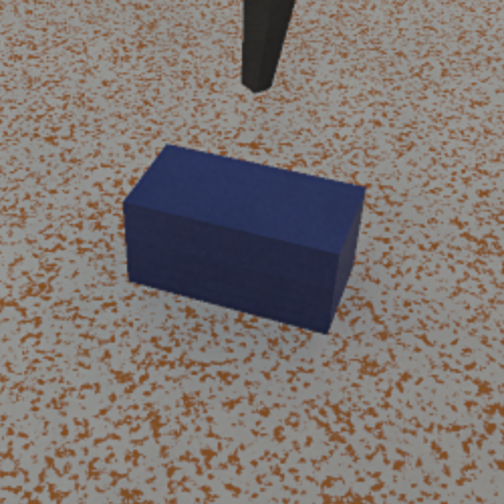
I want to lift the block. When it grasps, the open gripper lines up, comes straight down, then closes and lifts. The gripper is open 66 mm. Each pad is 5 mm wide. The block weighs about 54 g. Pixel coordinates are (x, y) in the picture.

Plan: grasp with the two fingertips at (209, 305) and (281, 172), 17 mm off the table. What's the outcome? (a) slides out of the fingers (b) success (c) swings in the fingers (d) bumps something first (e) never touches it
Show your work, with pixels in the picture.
Way in: clear.
The fingers overlap it by 13 mm from their tips.
Width at the pads: 31 mm
Once gripped, the pads press on it head-on.
Weight: about 54 g
Center of mass: (243, 235), 2 mm horizontally from the middle of where it's gripped
The pads can hold that.
Answer: b
